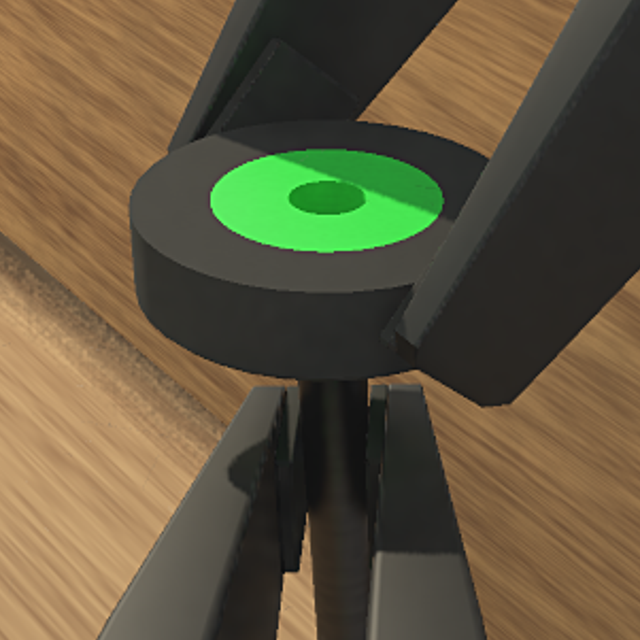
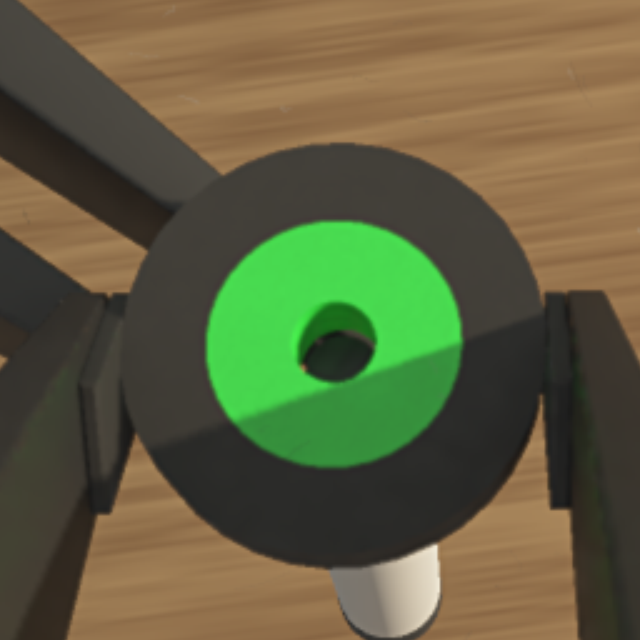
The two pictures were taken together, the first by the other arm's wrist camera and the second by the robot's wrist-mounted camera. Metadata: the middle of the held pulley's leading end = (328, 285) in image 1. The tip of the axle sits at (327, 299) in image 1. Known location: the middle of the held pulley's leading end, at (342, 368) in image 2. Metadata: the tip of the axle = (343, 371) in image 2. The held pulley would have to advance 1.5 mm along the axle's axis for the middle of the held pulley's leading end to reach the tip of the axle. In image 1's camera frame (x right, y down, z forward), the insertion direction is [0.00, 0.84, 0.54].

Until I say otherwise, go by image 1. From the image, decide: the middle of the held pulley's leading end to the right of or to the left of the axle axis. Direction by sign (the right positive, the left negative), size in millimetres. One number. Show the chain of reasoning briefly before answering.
Leading end at (328, 285), axle at (327, 299)
Gap along the axis ≈ 1.5 mm
Pushed straight on, it lands at (329, 298)
Its miss has a component of 1.3 px to the right
Scale that way ≈ 10.53 px/mm
Offset = 1.3 / 10.53 = 0.1 mm
=> +0.1
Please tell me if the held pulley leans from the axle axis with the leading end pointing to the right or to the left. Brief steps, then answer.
Leading end at (328, 285)
10 mm back along its center line: (327, 189)
If it were straight, that would be at (322, 190)
The difference has a component of 4.9 px to the right
At about 10.95 px/mm, that's 4.9 / 10.95 = 0.4 mm
Its back end leans asin(0.4 / 10) = 2° that way, so its leading end points to the left
=> Left
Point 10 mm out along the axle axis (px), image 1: (322, 205)
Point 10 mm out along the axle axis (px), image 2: (336, 338)
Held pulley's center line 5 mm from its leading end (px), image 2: (338, 354)
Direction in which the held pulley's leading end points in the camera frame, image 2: [-0.04, 0.29, 0.95]
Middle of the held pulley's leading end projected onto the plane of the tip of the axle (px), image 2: (343, 373)
